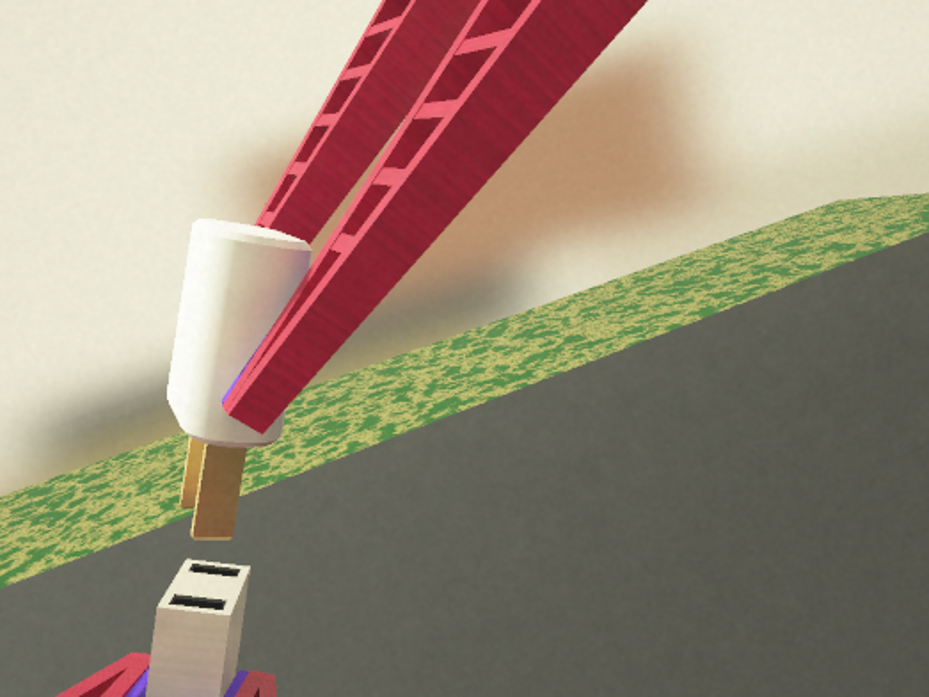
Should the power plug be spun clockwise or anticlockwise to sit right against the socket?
clockwise
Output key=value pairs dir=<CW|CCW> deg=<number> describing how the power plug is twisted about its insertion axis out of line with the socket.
dir=CCW deg=22
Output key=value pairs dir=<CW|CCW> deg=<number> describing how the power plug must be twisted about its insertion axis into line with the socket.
dir=CW deg=22
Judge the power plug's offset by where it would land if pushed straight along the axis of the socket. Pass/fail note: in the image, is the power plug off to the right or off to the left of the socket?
Off to the left
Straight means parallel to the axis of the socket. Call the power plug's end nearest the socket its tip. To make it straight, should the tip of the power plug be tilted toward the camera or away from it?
The tip should be tilted 2° toward the camera.
